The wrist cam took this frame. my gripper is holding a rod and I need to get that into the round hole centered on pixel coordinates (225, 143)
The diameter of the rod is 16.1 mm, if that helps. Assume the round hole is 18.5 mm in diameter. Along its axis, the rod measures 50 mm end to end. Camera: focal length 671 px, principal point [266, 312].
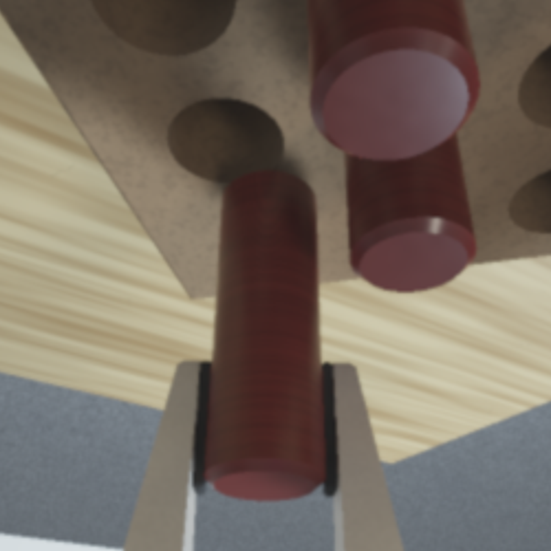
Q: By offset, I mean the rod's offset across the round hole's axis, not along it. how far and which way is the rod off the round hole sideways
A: 7.4 mm right

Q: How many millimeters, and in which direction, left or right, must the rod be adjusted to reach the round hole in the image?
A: 7.4 mm, left

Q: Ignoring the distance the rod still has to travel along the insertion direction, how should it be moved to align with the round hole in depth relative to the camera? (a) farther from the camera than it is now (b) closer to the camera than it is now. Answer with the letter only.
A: b

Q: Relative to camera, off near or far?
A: Far

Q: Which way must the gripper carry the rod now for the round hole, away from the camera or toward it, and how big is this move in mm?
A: Toward the camera, 10.4 mm.
